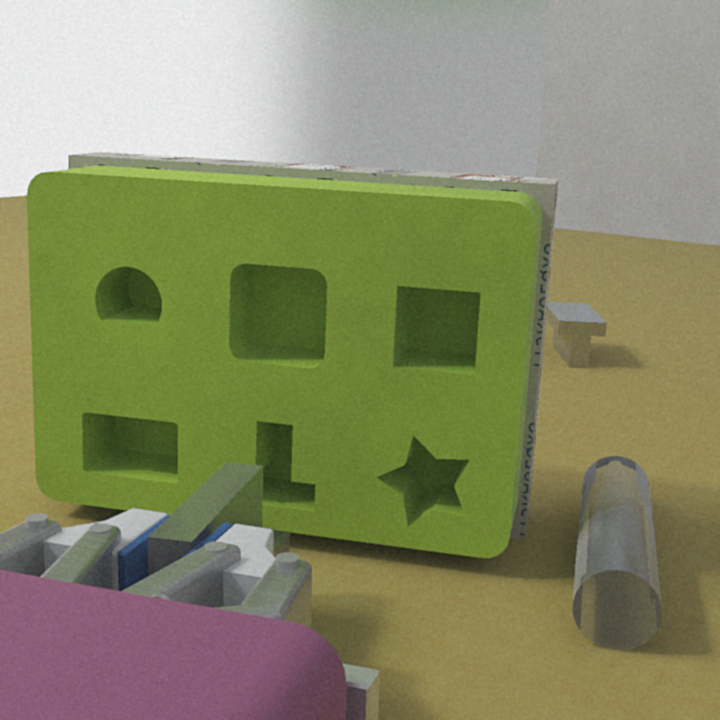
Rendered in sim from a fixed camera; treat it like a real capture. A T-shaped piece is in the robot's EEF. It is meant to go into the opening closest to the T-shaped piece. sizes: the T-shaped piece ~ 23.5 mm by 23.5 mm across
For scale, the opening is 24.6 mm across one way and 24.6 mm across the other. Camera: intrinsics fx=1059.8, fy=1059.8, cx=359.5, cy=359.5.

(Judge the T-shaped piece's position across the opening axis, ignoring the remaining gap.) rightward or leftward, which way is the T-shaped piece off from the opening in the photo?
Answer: rightward
